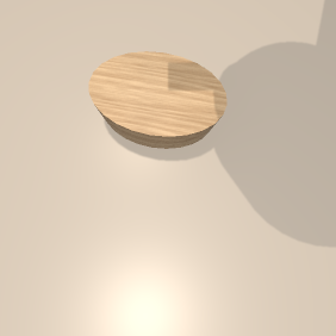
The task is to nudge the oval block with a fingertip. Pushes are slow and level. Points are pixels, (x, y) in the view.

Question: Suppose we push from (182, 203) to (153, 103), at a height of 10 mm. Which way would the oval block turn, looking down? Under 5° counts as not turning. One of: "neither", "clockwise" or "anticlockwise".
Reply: neither
